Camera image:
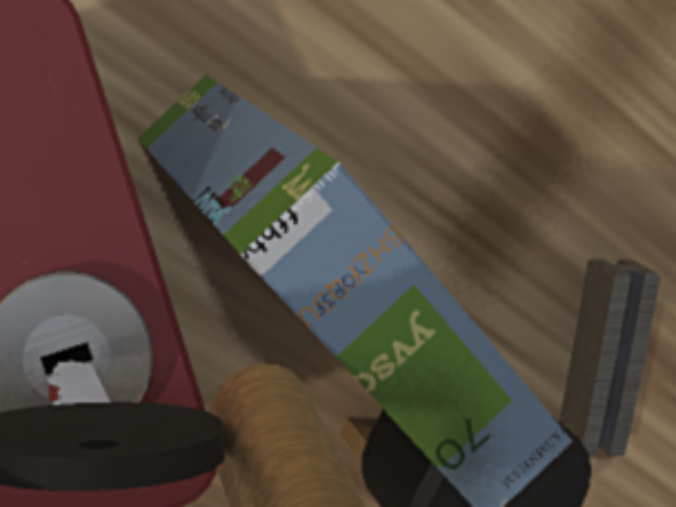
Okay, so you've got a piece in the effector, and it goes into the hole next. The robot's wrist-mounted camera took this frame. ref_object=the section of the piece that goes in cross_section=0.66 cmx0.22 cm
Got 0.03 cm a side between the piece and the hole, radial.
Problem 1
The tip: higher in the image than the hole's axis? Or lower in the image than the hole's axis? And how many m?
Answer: 0.001 m lower
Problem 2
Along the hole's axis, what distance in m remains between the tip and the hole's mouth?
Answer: Hard to tell when looking along the axis: roughly 0.003 to 0.023 m. A side view would help.
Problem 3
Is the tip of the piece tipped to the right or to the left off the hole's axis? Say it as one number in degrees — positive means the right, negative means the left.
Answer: -0.9
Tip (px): (66, 369)
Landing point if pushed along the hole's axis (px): (63, 362)
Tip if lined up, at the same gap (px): (69, 366)
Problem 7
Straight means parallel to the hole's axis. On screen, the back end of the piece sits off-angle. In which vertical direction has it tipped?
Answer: Down
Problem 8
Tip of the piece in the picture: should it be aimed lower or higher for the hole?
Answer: lower
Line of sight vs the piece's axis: 10.1°
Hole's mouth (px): (66, 358)
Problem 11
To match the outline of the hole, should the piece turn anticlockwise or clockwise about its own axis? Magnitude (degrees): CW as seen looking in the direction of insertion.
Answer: 15.8° anticlockwise
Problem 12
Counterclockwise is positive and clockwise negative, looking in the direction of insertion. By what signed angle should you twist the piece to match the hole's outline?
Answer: +15.8°
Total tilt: 2.3°
